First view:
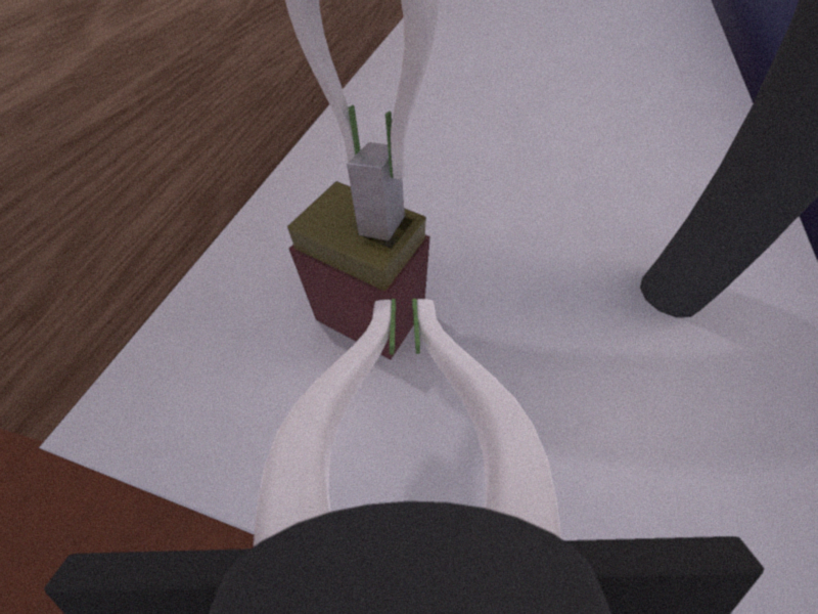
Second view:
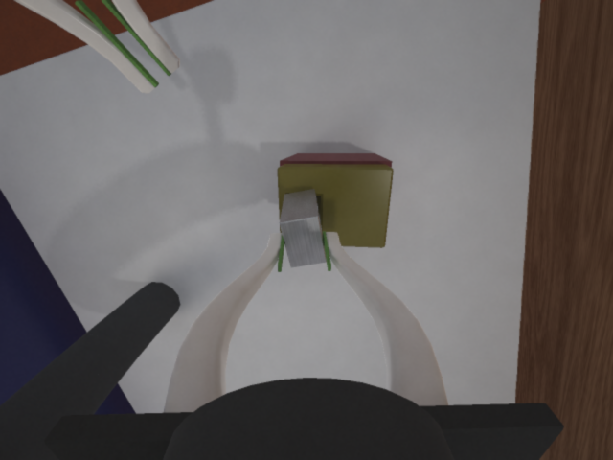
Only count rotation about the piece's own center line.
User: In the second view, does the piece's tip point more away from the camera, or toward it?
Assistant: Away
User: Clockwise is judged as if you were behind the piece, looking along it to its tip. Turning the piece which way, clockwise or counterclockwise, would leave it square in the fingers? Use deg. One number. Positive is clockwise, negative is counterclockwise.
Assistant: 9.8
